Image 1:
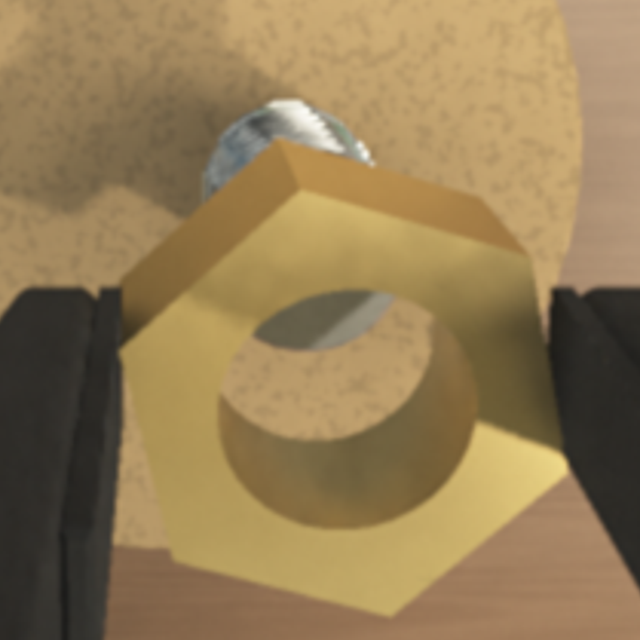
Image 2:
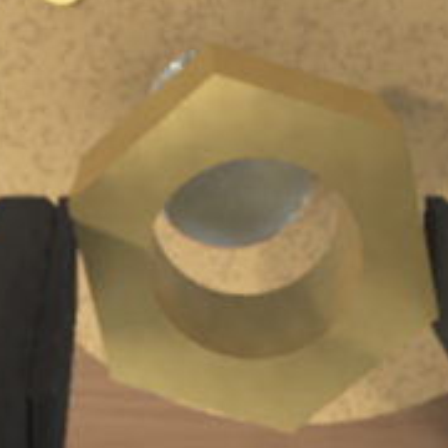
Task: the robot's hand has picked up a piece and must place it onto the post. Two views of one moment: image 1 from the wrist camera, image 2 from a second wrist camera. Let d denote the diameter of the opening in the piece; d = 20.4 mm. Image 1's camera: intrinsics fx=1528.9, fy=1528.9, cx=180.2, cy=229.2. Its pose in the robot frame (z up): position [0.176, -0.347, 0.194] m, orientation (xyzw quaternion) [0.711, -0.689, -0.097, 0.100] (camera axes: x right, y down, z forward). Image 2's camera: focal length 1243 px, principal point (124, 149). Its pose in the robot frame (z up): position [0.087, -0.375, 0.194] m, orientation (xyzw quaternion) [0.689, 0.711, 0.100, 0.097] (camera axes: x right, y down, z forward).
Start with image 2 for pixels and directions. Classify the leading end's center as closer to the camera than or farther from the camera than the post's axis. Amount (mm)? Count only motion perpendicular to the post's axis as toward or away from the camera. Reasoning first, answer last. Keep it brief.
Image 2: leading end at (244, 206), post at (230, 177)
Image 1: leading end at (319, 334), post at (308, 262)
Let g be the gap along the axis, d the offset away from image 2's camera, and s the offset to the right in image 2
s ≈ 0.7 mm
In image 2 it looks 3.4 mm out along the axis: 0.31 g + 0.95 d - 0.01 s = 3.4
In image 1 it looks 6.4 mm out along the axis: 0.31 g - 0.95 d + 0.01 s = 6.4
Solving: g = 15.8 mm, d = -1.6 mm
Answer: closer, 1.6 mm
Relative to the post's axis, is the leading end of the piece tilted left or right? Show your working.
Leading end at (244, 206)
10 mm back along its center line: (250, 236)
If it were straight, that would be at (254, 238)
The difference has a component of 3.5 px left
At about 10.01 px/mm, that's 3.5 / 10.01 = 0.3 mm
Its back end leans asin(0.3 / 10) = 2° that way, so its leading end points right
Answer: right
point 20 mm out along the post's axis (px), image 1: (327, 332)
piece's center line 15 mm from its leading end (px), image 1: (344, 402)
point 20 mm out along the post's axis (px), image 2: (245, 233)
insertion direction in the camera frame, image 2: [0.00, -0.28, 0.96]
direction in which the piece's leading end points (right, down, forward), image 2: [0.04, -0.26, 0.96]
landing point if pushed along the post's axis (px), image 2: (232, 163)
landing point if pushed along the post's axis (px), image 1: (305, 279)
